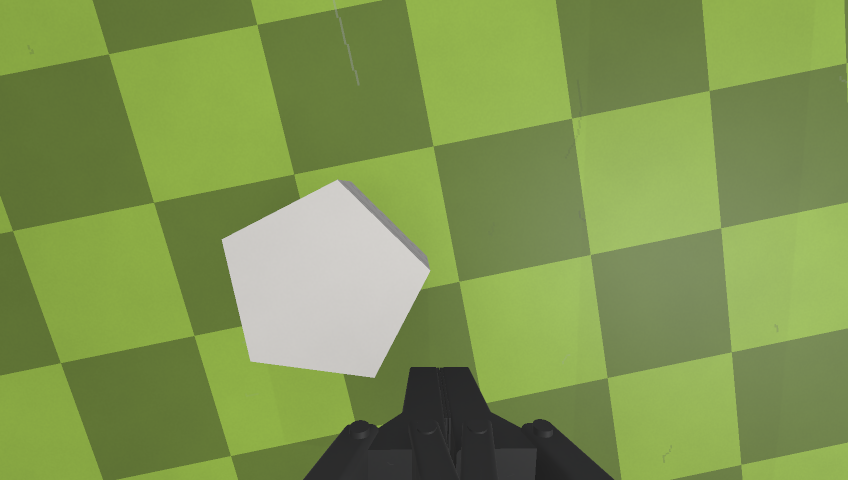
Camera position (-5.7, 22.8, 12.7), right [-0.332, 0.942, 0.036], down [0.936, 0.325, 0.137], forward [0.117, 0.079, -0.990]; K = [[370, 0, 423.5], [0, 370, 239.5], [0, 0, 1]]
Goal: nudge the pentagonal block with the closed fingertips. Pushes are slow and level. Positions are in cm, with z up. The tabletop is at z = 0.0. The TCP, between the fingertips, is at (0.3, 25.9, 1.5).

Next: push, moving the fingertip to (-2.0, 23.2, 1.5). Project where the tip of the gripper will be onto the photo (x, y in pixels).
(384, 305)

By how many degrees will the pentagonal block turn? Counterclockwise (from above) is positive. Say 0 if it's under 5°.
14

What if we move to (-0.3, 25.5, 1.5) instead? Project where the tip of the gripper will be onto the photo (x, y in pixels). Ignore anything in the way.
(435, 376)

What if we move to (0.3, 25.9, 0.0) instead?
(435, 374)
